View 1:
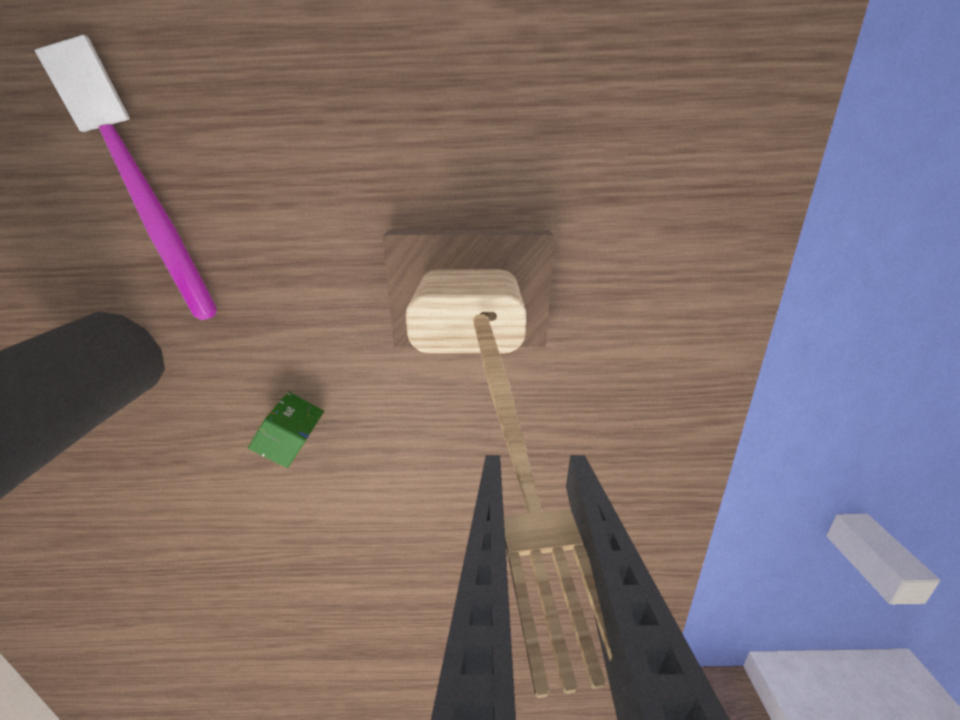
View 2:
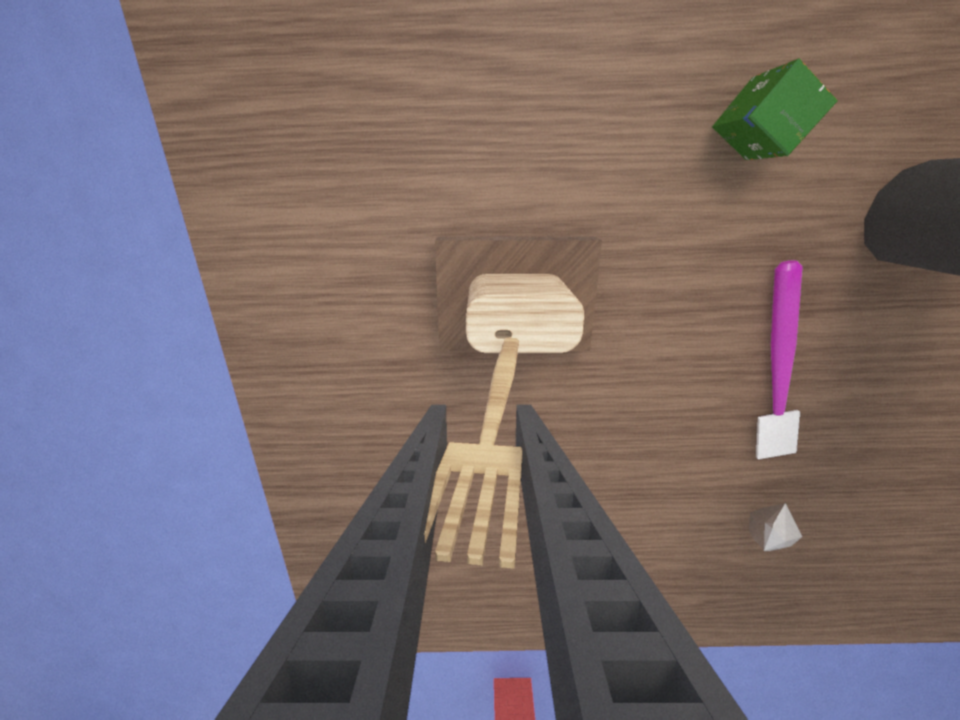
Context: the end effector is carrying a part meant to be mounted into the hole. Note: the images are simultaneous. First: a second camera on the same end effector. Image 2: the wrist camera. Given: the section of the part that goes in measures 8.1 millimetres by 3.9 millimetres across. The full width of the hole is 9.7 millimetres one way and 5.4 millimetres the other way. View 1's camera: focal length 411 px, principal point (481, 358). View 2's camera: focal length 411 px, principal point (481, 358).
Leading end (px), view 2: (511, 339)

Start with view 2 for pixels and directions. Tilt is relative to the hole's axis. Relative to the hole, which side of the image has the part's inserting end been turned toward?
Right

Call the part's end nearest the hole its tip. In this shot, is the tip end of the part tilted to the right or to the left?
It's tilted to the right.
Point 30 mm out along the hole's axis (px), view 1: (488, 338)
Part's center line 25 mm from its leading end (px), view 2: (508, 352)
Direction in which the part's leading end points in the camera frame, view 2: [0.13, -0.28, 0.95]

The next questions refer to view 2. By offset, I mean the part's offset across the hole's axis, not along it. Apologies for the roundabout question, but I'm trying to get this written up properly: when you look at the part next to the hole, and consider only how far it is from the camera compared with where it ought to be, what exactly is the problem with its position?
It's too far from the camera

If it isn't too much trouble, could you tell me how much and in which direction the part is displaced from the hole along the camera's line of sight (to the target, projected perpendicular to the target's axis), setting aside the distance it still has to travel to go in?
2.3 mm away from the camera
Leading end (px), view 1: (479, 316)
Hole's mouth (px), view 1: (488, 316)

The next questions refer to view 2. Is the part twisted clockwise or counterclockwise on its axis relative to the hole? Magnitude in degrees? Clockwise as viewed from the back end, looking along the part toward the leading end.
0 deg
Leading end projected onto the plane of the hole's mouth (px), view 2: (511, 337)
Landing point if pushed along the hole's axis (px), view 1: (479, 313)
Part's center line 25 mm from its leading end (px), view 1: (486, 340)
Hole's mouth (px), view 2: (503, 334)

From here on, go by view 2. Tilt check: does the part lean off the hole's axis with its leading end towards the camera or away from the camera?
Away

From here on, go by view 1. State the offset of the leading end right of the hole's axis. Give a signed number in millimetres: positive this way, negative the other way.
-4.2
